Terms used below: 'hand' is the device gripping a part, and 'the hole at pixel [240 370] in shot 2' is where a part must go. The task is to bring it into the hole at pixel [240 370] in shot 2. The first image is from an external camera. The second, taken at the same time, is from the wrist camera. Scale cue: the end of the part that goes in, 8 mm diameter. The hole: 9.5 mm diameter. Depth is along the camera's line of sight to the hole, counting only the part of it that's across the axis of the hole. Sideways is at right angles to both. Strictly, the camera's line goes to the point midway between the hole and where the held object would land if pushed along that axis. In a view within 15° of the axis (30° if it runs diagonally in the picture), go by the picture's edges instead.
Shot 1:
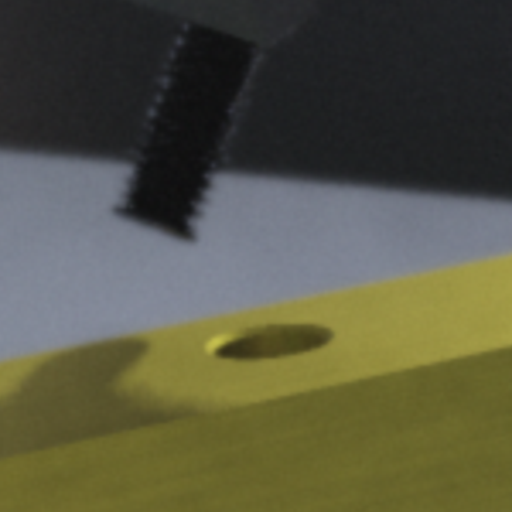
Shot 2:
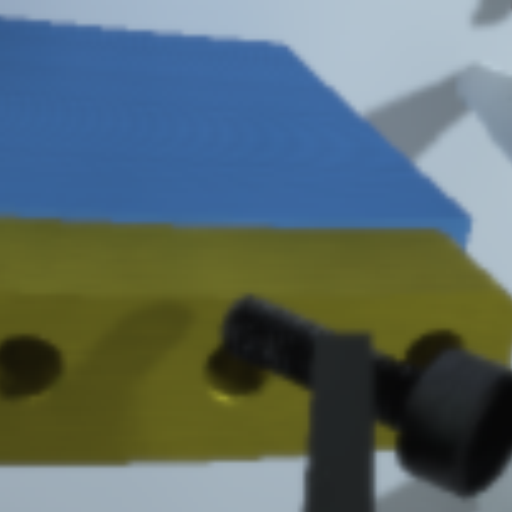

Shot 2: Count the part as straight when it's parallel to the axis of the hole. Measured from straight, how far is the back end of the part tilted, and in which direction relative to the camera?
14.0°, away from the camera
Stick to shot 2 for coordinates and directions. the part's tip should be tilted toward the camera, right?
no
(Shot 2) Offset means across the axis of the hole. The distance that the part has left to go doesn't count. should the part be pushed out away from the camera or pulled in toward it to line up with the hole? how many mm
pushed out away from the camera, 12.6 mm
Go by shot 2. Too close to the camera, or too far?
Too close.
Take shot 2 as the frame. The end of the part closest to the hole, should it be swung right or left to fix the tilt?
It should be swung right.
